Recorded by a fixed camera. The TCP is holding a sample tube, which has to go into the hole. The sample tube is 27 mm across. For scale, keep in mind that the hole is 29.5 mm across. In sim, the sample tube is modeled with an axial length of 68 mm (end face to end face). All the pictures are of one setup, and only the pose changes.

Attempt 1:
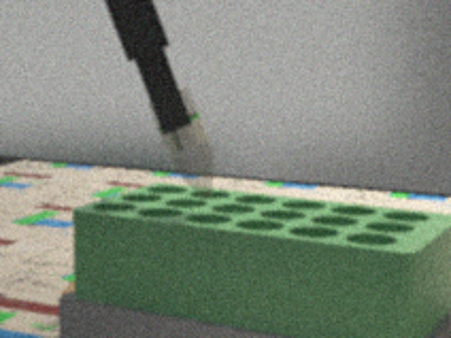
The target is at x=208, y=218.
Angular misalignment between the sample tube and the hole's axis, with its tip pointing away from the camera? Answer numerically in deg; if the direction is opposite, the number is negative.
-1
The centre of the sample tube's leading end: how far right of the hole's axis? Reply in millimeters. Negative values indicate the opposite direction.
-1
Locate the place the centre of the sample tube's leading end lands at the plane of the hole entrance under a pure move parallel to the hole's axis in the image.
x=206, y=214

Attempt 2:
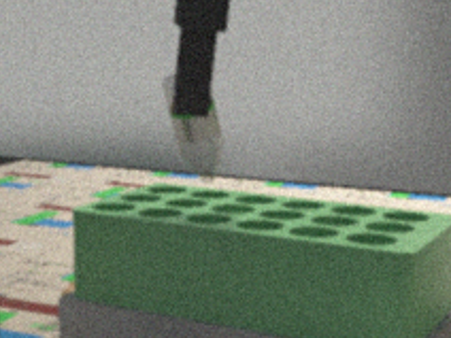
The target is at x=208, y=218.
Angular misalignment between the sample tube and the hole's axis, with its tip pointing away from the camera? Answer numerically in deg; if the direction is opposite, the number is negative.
18
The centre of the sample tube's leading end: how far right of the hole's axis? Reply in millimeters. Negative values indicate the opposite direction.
0
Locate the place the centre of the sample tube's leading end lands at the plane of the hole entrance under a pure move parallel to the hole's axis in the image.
x=208, y=220

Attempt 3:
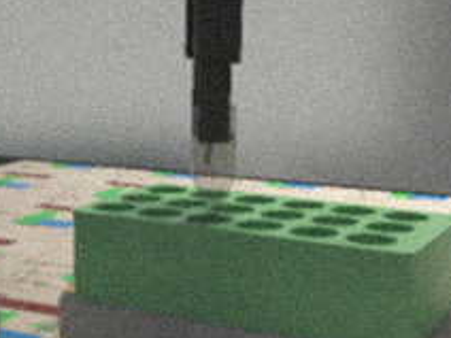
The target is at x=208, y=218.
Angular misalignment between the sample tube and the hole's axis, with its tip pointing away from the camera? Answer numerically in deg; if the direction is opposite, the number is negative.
0
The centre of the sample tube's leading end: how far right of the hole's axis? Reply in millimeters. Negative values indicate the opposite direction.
2
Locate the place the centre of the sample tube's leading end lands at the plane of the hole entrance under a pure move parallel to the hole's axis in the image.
x=212, y=216

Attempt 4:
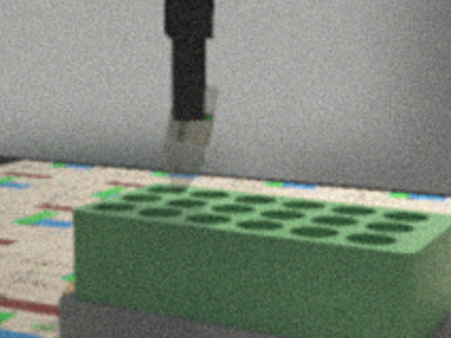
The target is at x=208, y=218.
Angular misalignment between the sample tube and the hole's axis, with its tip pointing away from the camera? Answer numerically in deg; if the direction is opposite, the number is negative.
2
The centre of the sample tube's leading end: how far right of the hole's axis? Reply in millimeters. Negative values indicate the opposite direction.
-19
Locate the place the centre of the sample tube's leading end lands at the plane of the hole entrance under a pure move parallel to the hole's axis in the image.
x=177, y=217

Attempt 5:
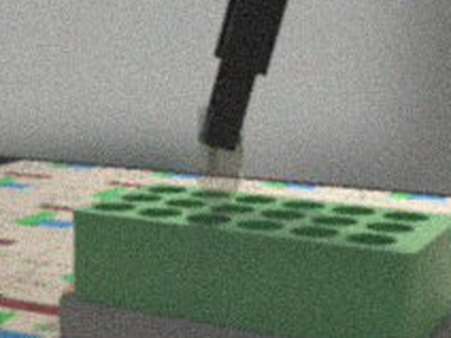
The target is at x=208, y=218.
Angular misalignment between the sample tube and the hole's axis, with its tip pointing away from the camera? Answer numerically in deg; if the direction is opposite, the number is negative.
9
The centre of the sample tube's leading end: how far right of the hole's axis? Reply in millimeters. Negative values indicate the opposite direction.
6
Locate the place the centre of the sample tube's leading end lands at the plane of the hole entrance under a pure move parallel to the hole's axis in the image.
x=217, y=217

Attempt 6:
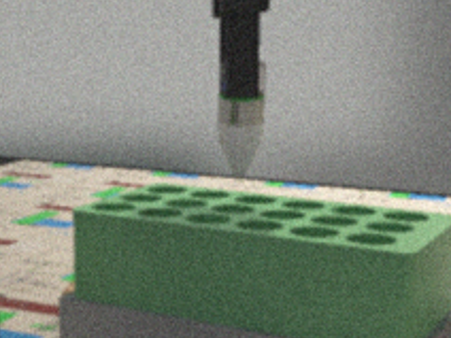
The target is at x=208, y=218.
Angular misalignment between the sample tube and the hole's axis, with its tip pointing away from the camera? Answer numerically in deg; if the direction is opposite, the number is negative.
9
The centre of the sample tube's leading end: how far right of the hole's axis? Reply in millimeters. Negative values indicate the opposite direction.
18
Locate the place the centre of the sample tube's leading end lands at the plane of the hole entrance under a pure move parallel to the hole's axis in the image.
x=237, y=221

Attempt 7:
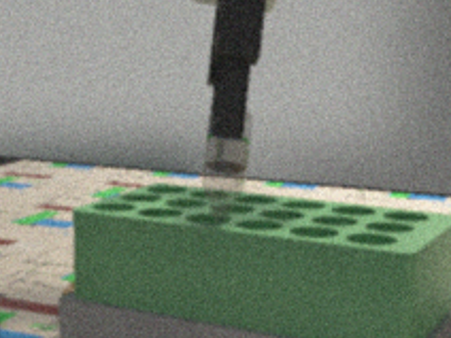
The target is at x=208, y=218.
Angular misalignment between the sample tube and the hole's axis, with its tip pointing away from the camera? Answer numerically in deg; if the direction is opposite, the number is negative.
-25
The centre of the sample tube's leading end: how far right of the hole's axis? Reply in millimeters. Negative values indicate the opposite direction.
6
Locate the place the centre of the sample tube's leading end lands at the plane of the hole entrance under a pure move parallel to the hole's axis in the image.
x=219, y=223

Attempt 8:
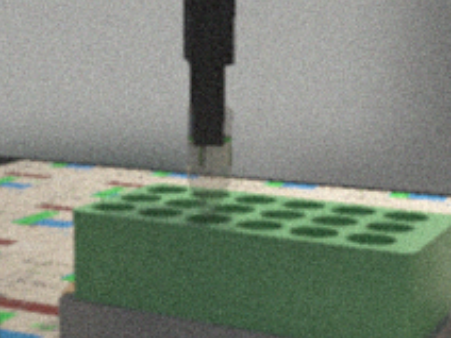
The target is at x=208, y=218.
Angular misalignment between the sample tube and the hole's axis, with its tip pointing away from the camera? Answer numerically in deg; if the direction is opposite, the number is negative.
0
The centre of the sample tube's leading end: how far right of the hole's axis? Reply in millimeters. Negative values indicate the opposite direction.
0
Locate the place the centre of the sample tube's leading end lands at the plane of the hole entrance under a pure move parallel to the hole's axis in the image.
x=208, y=218
